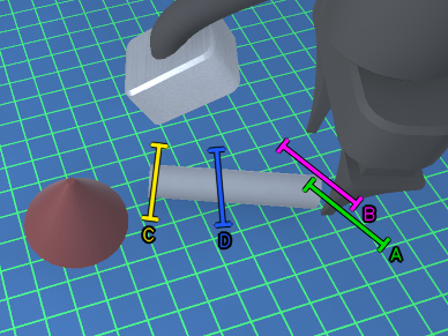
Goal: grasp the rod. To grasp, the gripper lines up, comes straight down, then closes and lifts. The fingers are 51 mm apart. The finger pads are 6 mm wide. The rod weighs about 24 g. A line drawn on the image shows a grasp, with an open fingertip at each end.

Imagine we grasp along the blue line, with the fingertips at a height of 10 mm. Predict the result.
It's held firmly, and lifts cleanly.
